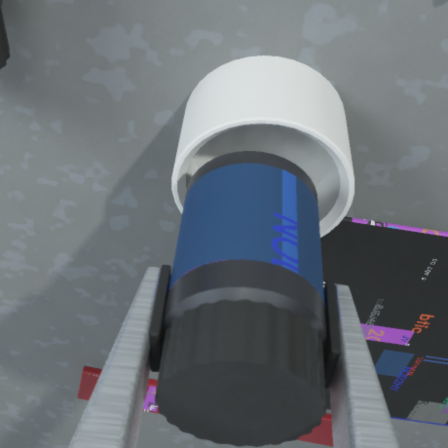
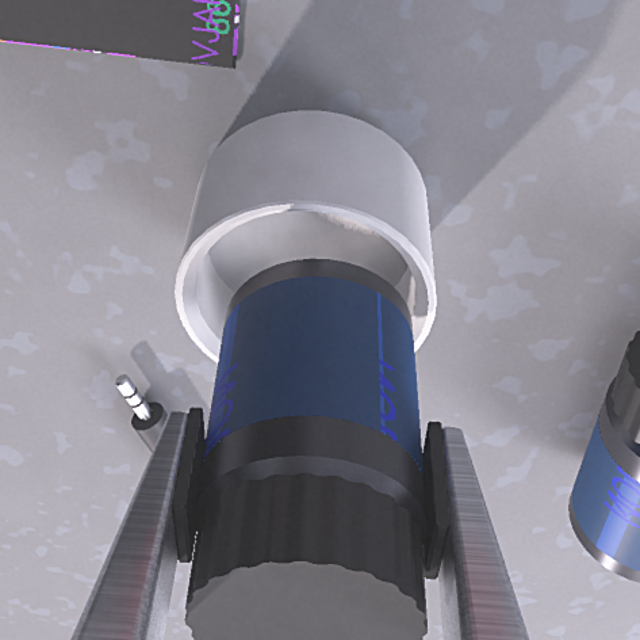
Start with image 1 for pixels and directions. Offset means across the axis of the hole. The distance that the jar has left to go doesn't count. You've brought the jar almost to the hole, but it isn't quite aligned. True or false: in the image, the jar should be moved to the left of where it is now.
False

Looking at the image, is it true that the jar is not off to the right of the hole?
Yes

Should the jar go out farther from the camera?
Yes

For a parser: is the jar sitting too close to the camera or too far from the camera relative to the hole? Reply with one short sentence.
It is too close to the camera.
